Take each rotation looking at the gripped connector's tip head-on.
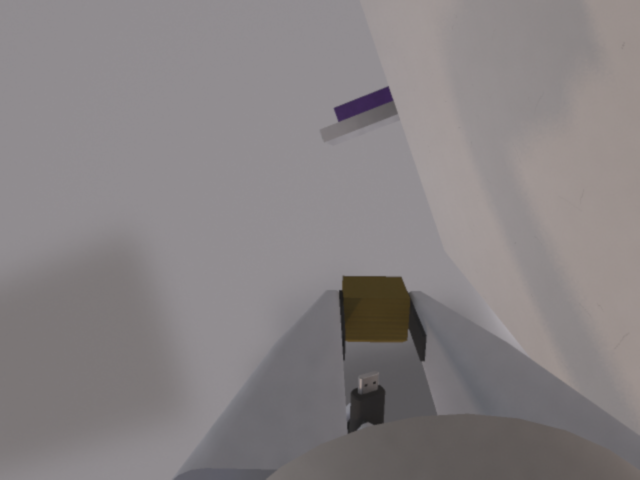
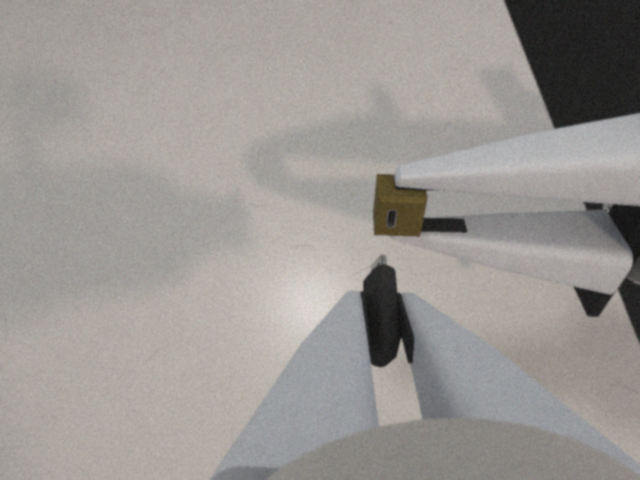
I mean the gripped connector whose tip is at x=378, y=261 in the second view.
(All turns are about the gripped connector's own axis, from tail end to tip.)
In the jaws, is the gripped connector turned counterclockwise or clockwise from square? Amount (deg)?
counterclockwise, 28°
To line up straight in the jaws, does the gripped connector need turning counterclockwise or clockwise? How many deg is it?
clockwise, 28°
